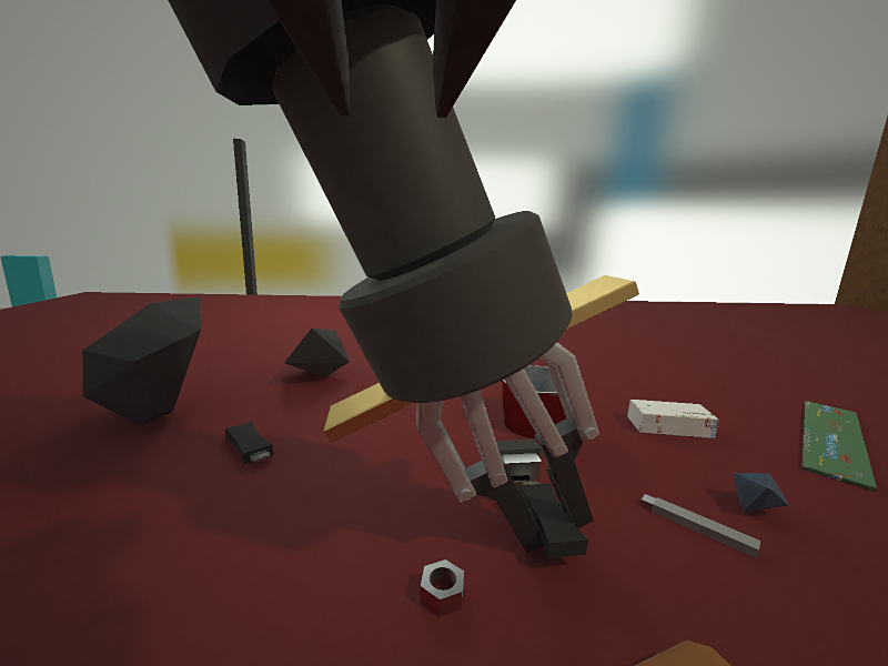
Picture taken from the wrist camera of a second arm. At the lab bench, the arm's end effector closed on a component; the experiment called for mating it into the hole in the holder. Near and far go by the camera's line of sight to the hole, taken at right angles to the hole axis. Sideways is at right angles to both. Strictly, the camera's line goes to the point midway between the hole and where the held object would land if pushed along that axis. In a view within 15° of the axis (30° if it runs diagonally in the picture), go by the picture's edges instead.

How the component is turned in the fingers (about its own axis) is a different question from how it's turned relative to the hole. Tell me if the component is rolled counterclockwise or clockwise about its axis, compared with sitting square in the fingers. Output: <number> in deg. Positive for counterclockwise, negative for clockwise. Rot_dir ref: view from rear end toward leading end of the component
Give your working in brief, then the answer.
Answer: Across its leading end, its midline runs from (522, 483) to (536, 482)
Square in the fingers, that would run from (522, 486) to (536, 479)
So it's rolled about 26° clockwise
=> -26
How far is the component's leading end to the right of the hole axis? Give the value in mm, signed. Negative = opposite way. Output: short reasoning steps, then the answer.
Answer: Leading end at (529, 482), hole at (519, 478)
Gap along the axis ≈ 2.2 mm
Pushed straight in, it lands at (528, 480)
Its miss has a component of 7.1 px right
Scale that way ≈ 1.89 px/mm
Offset = 7.1 / 1.89 = 3.8 mm
=> +3.8
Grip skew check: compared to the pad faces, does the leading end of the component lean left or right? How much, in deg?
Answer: 0°
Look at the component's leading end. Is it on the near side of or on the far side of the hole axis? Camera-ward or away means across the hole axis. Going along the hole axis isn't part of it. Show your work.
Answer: Leading end at (529, 482), hole at (519, 478)
Gap along the axis ≈ 2.2 mm
Pushed straight in, it lands at (528, 480)
Its miss has a component of 6.0 px to the far side
Scale that way ≈ 1.57 px/mm
Offset = 6.0 / 1.57 = 3.8 mm
=> Far side
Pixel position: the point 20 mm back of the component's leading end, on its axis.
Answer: (544, 508)
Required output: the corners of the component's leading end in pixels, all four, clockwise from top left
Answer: (522, 481), (537, 480), (536, 484), (522, 485)
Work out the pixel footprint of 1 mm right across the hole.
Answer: 1.9
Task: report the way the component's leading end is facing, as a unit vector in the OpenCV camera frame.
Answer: [-0.15, -0.25, 0.96]
